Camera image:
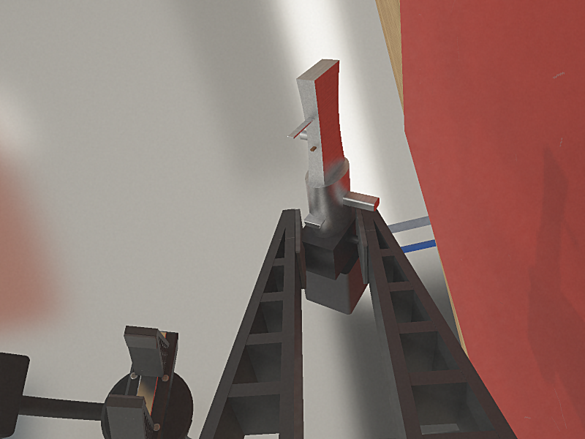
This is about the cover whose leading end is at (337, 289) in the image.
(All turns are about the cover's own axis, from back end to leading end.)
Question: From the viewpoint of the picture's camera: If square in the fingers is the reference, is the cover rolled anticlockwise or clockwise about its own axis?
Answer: Clockwise

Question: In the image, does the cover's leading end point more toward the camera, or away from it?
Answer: Away
